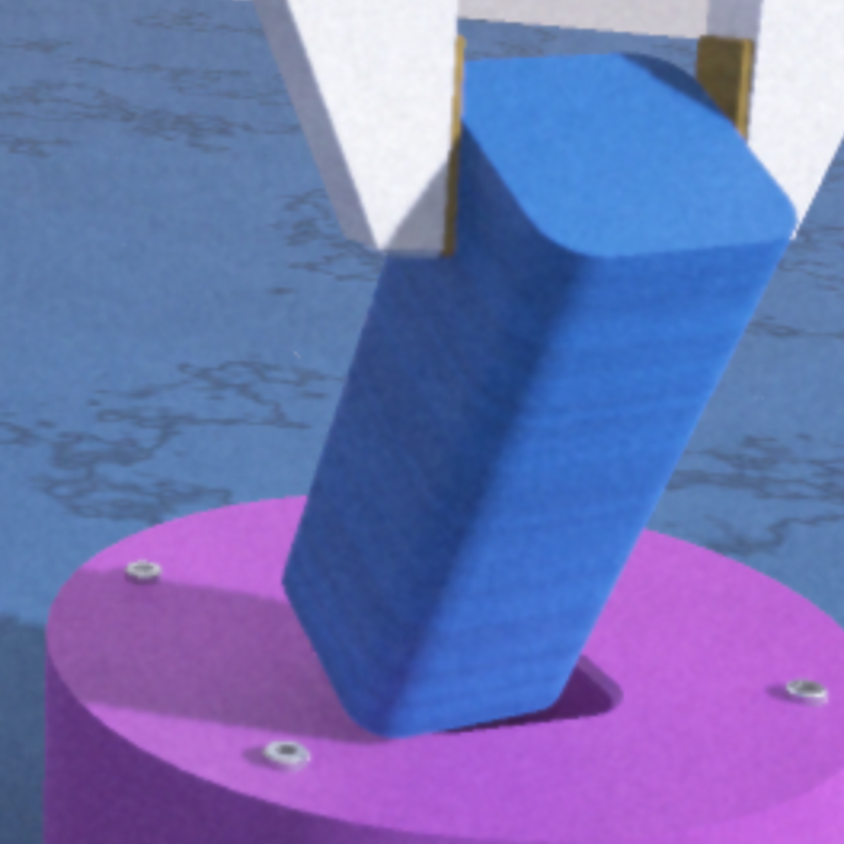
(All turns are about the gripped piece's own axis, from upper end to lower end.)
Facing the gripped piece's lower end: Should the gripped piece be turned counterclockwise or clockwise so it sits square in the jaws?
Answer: counterclockwise
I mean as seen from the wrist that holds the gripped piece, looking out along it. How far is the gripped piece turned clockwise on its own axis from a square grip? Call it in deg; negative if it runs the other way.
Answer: -6
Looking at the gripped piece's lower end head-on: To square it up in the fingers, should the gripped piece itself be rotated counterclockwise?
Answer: yes
